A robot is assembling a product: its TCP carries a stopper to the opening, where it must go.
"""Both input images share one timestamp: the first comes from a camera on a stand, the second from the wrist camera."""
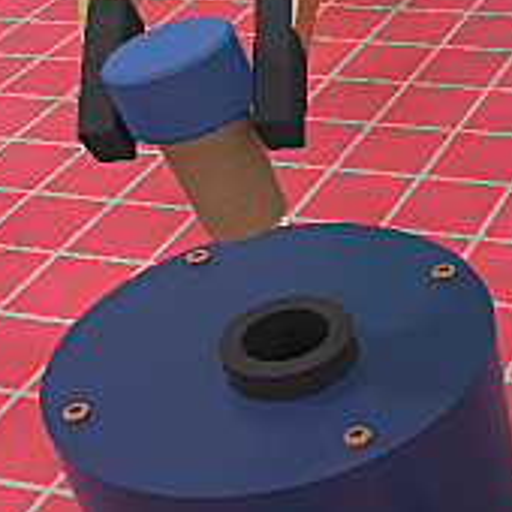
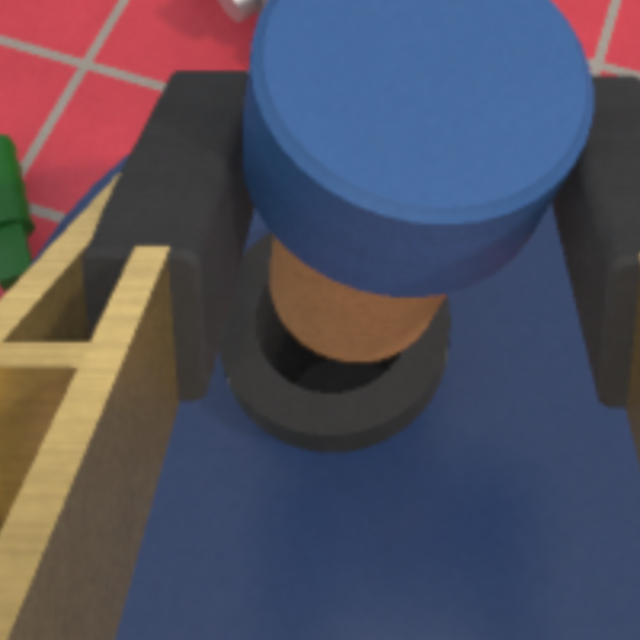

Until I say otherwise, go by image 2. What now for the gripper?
Tilt the stopper's rear end 10° to the left, pivoting on its leading end. Shift the stopper 3.2 mm to the left and 8.0 mm further from the camera. Then guide it straight in.
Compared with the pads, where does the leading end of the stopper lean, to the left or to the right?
Left
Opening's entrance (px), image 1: x=285, y=334
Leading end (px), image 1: x=247, y=218
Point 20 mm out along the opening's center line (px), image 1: x=267, y=265
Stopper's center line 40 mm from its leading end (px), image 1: x=174, y=64
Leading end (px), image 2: x=354, y=279
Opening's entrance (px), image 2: x=333, y=317
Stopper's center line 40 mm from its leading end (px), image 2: x=417, y=89
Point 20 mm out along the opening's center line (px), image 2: x=325, y=253
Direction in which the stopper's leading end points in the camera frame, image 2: [-0.16, 0.57, 0.81]
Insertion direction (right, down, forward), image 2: [0.01, 0.58, 0.82]
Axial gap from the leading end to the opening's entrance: 28.8 mm
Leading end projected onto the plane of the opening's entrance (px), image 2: x=361, y=369
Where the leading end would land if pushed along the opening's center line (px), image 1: x=274, y=317
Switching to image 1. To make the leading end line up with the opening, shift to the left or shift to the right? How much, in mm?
Right, 1.6 mm
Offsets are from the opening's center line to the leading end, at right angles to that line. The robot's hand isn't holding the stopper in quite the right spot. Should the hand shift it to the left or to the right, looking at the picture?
It should shift it to the right.
